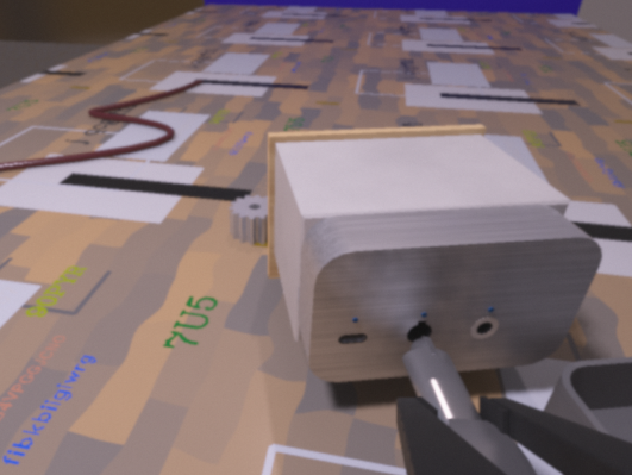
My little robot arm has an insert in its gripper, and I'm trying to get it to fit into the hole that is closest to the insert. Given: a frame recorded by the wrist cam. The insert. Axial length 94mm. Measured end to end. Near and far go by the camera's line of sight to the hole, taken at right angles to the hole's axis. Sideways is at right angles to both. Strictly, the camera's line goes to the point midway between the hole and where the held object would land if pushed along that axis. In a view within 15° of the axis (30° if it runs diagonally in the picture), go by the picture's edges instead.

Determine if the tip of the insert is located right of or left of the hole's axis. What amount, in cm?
left, 0.17 cm
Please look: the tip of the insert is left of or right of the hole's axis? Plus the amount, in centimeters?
left, 0.17 cm
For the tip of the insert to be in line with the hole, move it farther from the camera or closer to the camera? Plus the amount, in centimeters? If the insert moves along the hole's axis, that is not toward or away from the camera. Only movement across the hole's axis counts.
closer, 0.30 cm
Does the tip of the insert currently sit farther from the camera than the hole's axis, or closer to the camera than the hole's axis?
farther
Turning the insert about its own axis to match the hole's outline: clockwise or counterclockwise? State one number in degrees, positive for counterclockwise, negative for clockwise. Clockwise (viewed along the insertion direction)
+11.7
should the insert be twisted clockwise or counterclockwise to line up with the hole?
counterclockwise
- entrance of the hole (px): (419, 333)
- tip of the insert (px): (420, 344)
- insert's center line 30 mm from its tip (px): (452, 415)
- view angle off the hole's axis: 48.3 degrees
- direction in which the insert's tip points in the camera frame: [-0.07, -0.58, 0.81]
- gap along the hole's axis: 0.22 cm
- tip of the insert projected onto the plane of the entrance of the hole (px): (417, 340)
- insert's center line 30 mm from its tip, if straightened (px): (457, 414)
